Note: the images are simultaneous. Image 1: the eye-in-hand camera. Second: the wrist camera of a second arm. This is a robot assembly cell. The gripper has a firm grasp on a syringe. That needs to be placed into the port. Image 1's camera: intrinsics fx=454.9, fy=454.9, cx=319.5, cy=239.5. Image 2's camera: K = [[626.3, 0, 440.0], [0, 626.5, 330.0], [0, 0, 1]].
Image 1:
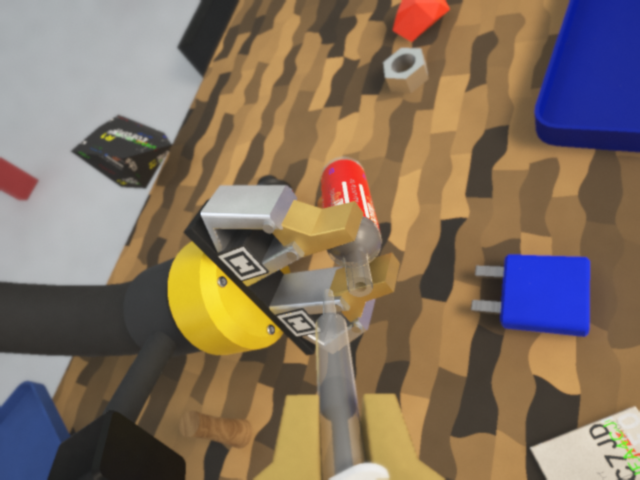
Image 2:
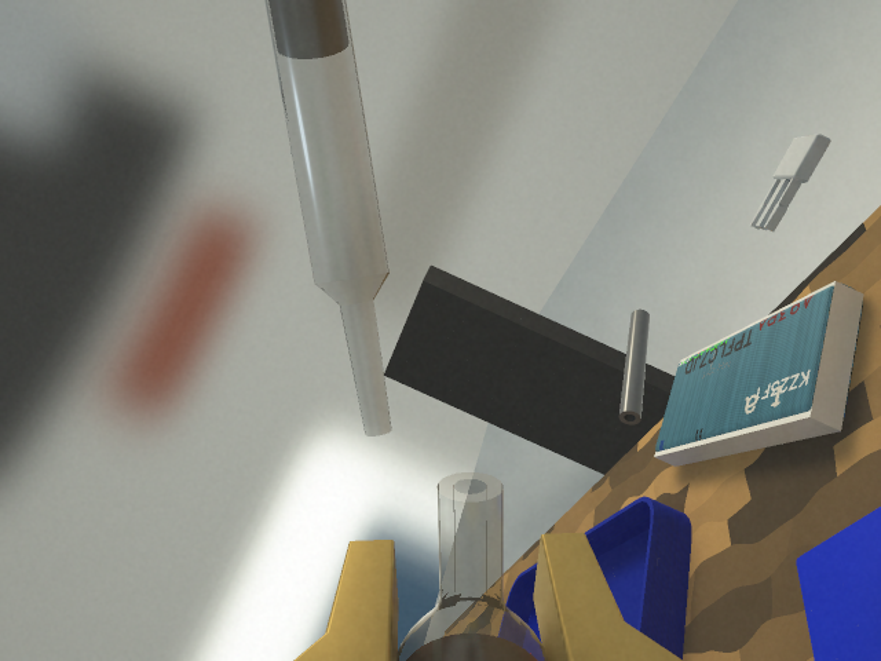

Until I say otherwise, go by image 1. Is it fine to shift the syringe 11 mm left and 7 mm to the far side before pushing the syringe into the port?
No. That move goes the wrong way. Tilt the syringe's back end 9° to the far side, pivoting on its tip. Shift the syringe 11 mm right and 7 mm to the far side. Then guide it straight in.
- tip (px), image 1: [327, 293]
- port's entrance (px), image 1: [360, 286]
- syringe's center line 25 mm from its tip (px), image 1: [331, 337]
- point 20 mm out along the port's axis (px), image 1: [366, 325]
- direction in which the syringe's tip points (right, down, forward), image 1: [-0.03, -0.39, 0.92]
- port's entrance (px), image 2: [470, 486]
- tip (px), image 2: [378, 432]
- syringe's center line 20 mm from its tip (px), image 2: [351, 272]
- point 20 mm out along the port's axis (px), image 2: [468, 346]
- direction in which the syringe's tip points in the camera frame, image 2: [0.15, 0.98, 0.12]
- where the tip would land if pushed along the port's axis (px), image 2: [381, 512]
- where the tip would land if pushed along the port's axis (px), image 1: [326, 273]
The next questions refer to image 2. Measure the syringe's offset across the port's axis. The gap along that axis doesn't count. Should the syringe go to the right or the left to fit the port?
It should go to the right.
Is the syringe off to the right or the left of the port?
It's off to the left.
